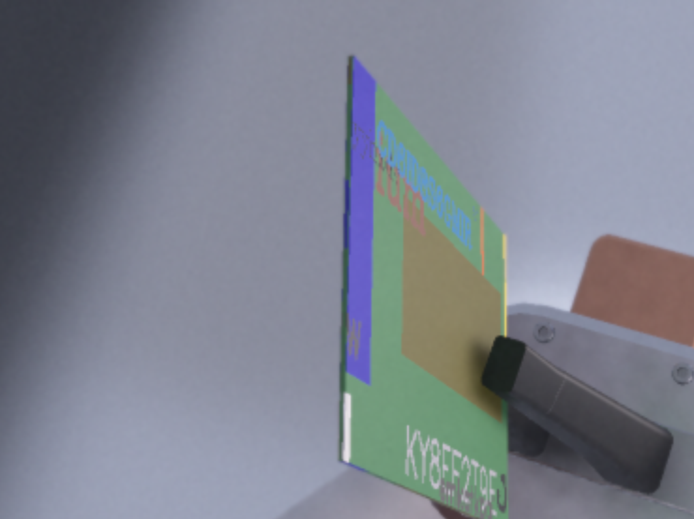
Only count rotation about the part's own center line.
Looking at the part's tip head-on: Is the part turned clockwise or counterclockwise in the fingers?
Counterclockwise
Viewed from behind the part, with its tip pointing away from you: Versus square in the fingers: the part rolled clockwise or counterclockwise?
Clockwise
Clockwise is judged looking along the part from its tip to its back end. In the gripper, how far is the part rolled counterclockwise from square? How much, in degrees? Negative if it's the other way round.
20
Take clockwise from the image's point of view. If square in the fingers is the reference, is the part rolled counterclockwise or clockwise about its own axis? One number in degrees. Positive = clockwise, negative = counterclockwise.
-20
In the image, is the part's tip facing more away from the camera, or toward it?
Toward
